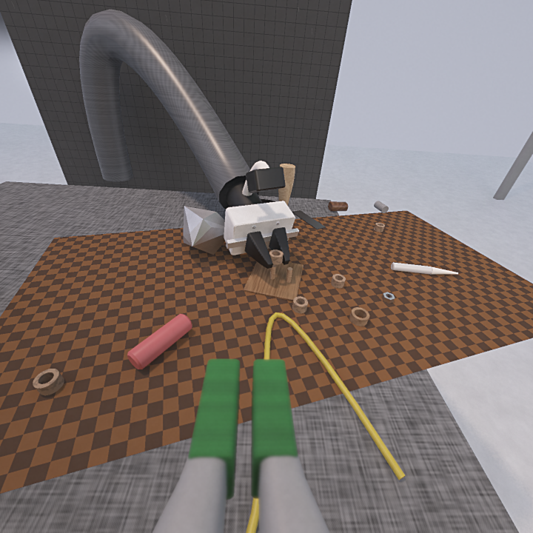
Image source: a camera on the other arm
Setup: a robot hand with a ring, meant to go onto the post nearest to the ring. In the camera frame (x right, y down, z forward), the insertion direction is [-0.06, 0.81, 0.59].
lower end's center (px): [275, 260]
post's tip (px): [273, 265]
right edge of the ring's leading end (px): [282, 261]
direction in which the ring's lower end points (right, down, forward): [-0.06, 0.81, 0.59]
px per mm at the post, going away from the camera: 0.4
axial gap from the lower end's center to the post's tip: 10.0 mm
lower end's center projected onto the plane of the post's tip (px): [274, 267]
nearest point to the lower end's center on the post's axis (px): [274, 259]
